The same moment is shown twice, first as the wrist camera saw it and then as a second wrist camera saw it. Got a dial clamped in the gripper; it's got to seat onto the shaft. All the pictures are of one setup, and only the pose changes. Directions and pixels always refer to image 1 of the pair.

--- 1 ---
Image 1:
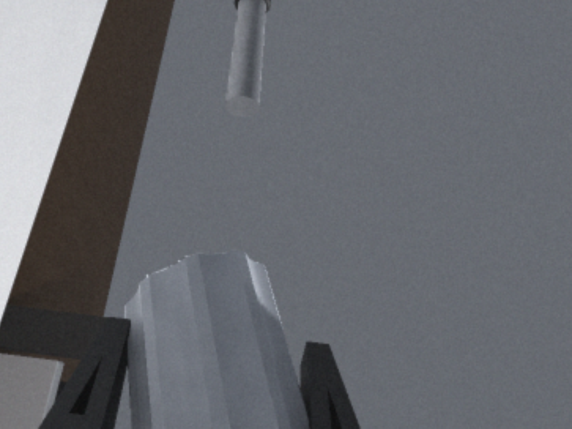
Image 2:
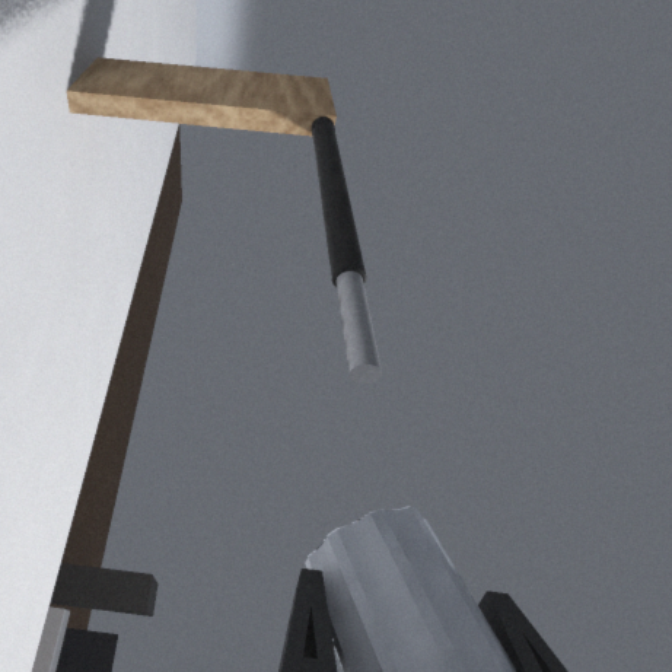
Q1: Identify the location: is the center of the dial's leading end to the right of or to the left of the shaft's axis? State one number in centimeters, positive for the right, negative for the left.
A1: -0.39
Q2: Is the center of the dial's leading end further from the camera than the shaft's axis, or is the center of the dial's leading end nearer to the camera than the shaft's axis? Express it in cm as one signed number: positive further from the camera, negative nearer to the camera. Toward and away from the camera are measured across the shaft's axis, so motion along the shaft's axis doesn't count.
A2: 0.28
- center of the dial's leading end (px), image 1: [197, 290]
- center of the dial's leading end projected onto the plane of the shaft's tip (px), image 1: [221, 112]
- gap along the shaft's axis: 3.13 cm

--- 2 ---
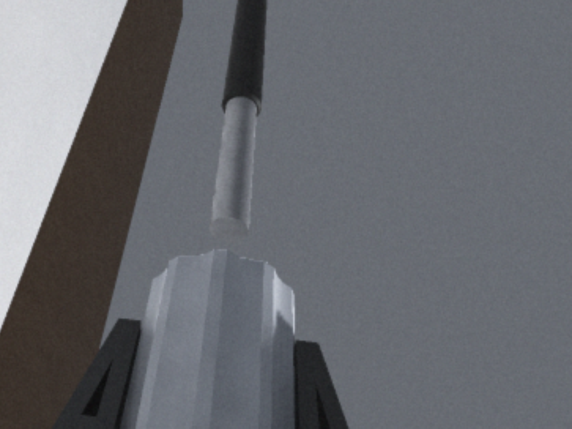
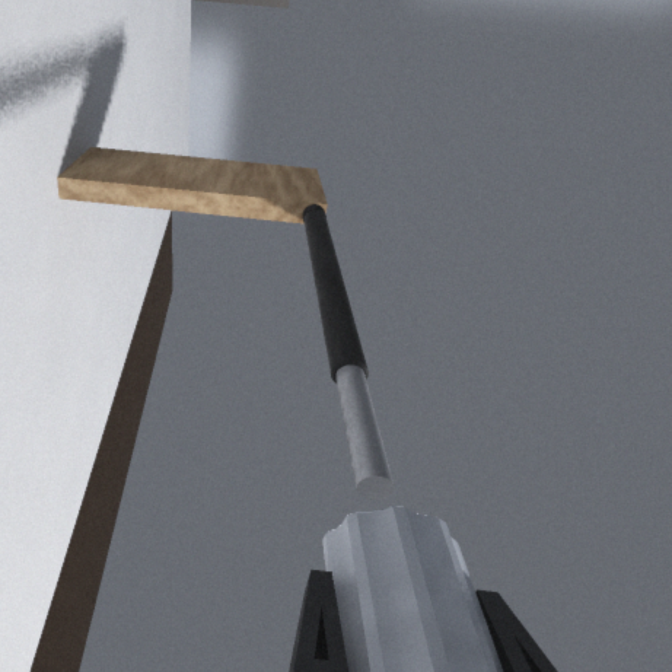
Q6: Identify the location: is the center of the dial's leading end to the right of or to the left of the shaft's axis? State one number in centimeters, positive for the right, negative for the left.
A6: 0.00
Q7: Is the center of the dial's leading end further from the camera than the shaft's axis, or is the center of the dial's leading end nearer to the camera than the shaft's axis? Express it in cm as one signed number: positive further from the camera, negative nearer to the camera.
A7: 0.01
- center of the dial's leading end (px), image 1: [222, 293]
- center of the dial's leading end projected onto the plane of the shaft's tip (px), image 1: [229, 230]
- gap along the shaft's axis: 1.01 cm
